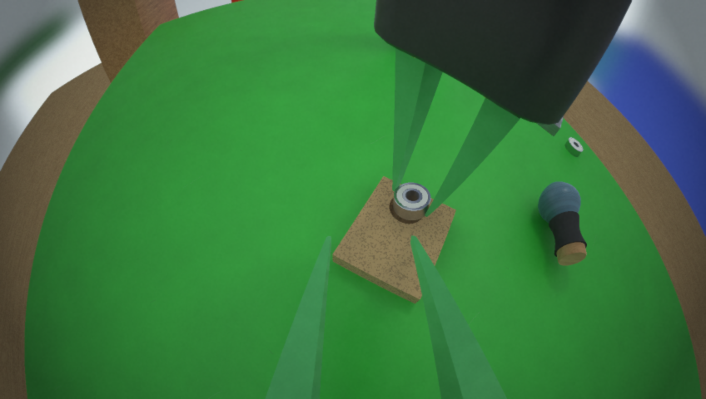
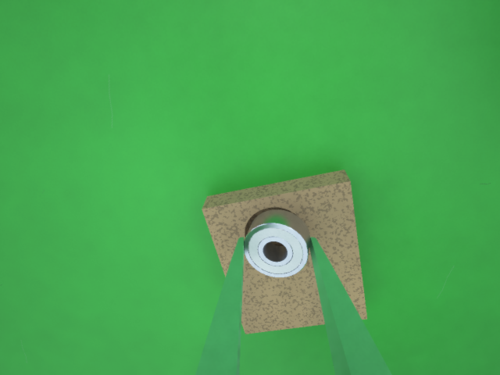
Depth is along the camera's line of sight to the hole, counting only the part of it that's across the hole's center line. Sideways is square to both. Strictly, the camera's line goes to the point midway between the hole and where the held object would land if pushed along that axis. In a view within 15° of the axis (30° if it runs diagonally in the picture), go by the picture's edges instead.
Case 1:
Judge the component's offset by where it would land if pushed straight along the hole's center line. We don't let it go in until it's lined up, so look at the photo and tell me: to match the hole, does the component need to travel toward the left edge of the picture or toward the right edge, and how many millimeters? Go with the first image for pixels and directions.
Toward the left edge, 2 mm

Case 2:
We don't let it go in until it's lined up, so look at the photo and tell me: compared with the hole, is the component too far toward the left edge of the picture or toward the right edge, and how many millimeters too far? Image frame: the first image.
Toward the right edge, 2 mm

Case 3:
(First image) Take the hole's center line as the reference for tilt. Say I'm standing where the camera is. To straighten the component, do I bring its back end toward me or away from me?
Toward

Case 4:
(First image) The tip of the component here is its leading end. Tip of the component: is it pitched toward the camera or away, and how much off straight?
Toward, 3°

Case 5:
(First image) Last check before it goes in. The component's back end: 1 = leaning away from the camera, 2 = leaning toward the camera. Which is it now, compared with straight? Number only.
1

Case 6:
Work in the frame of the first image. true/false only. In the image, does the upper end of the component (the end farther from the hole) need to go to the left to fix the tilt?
false

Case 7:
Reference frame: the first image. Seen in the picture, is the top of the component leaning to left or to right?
left

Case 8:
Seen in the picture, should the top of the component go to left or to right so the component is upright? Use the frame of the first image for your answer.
right
